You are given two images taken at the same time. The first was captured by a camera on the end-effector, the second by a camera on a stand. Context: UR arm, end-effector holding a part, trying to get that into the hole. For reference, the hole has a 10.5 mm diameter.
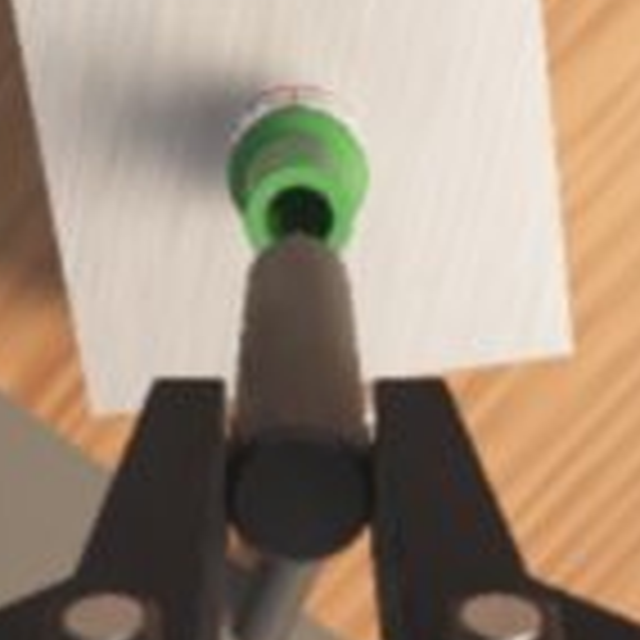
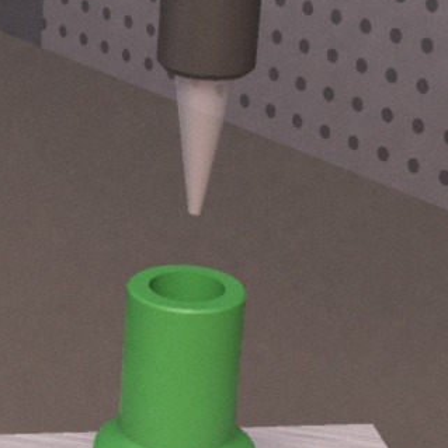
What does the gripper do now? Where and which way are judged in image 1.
It's lined up and straight, so slide it straight in.
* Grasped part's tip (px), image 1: (297, 238)
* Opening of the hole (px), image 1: (299, 219)
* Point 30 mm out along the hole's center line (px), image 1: (300, 284)
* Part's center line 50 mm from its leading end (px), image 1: (298, 373)
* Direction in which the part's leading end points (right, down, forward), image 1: [0.00, -0.26, 0.96]
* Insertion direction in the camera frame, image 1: [0.00, -0.26, 0.96]
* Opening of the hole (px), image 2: (187, 286)
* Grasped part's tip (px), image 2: (194, 212)
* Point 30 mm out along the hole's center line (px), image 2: (202, 76)
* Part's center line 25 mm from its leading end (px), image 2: (208, 33)
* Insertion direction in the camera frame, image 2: [-0.07, 0.95, 0.30]
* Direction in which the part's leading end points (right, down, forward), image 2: [-0.07, 0.95, 0.29]
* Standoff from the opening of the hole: 10.7 mm
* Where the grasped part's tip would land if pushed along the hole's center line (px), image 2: (189, 285)
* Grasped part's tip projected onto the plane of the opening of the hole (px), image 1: (297, 217)
